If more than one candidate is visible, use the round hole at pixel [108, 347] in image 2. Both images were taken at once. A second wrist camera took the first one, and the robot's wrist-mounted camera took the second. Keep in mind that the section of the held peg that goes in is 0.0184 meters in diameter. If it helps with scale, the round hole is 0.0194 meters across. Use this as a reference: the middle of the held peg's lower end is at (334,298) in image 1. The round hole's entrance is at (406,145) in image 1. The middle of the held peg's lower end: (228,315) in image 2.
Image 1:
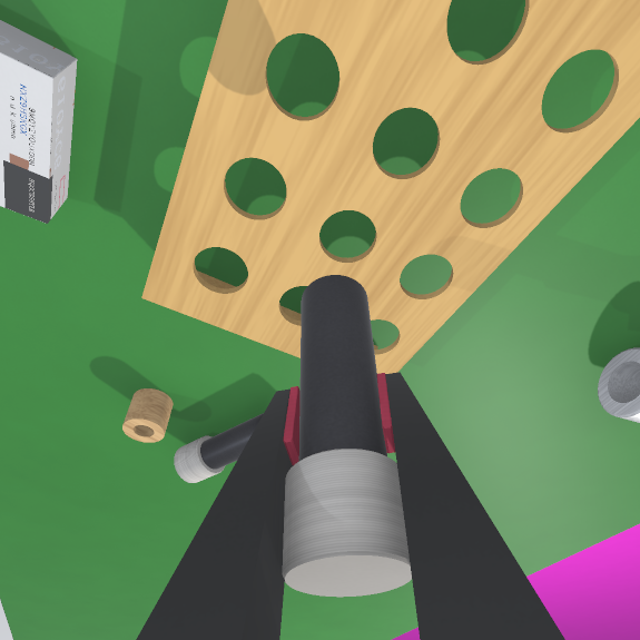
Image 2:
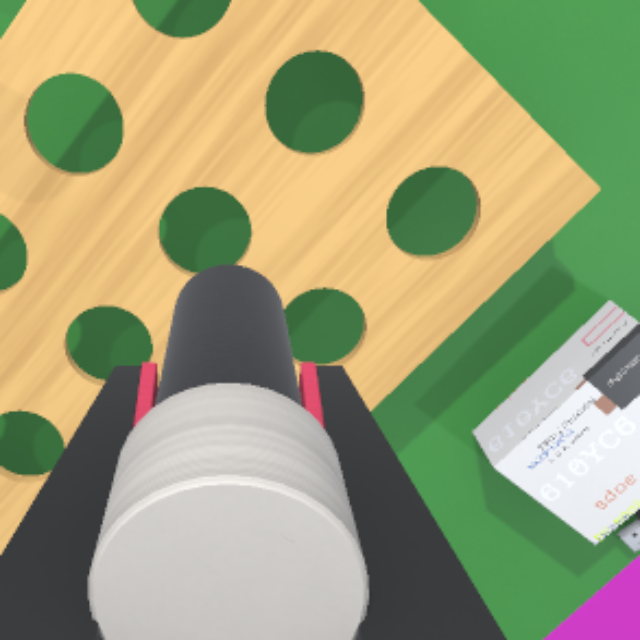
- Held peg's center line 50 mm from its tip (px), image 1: (342,451)
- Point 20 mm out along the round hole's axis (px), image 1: (414,176)
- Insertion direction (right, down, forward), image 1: [-0.01, -0.76, 0.64]
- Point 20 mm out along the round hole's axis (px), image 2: (97,385)
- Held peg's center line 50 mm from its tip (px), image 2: (228,455)
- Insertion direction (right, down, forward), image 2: [0.00, -0.44, 0.90]
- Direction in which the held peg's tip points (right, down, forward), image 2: [0.01, -0.41, 0.91]
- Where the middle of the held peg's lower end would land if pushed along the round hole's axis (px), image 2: (226,252)
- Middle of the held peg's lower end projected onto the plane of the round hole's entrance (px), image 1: (332,229)
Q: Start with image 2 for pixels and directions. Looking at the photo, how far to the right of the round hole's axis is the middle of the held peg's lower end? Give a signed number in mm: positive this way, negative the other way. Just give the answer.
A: 21.6
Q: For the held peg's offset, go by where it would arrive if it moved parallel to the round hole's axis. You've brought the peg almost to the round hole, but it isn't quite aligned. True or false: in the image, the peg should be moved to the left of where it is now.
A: True
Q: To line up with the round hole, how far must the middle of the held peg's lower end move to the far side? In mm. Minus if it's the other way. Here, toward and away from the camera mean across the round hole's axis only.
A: 25.5
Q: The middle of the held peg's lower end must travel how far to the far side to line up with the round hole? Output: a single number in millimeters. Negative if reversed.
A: 25.5
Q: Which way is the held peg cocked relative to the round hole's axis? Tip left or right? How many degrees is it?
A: Right, 1.3°
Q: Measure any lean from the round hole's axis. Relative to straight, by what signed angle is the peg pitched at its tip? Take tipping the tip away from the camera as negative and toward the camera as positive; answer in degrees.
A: -1.8°
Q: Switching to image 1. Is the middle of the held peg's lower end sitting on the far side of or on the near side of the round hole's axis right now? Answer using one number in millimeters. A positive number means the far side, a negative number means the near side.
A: 21.6
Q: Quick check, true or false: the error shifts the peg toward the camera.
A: False
